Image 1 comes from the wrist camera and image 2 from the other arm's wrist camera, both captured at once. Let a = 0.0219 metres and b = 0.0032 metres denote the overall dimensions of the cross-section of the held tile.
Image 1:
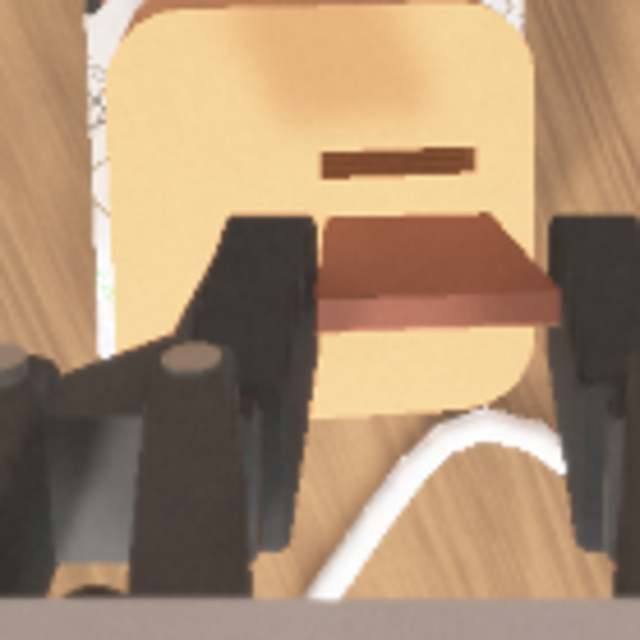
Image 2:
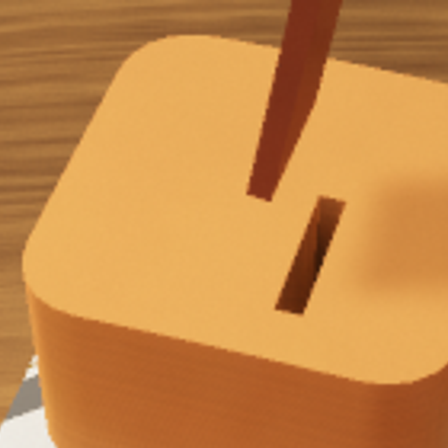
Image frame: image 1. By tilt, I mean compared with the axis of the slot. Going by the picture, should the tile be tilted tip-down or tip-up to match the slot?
tip-up
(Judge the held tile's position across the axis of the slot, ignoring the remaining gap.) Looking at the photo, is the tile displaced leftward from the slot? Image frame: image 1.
Yes
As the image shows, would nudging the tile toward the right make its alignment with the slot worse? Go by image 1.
No
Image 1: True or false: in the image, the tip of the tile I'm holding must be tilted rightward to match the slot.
False
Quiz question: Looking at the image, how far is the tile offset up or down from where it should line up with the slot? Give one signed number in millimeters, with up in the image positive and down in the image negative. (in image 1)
-5 mm
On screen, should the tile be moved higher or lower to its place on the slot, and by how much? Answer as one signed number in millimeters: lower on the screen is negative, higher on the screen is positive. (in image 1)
+5 mm
